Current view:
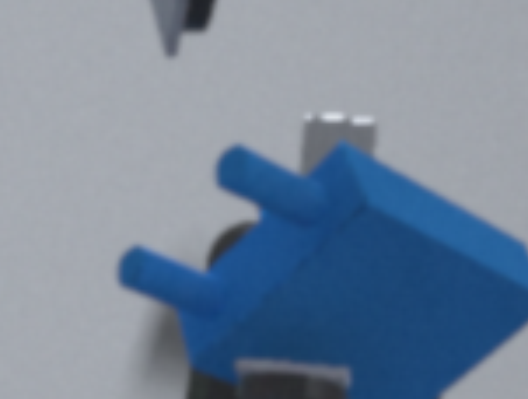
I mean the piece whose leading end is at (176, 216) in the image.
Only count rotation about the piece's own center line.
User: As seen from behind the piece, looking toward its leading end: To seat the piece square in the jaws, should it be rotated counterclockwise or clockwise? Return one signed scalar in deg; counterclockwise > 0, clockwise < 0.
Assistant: 29

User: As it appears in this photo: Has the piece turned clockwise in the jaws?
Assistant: No

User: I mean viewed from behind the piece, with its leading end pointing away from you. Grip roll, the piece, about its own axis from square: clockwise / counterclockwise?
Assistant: Clockwise
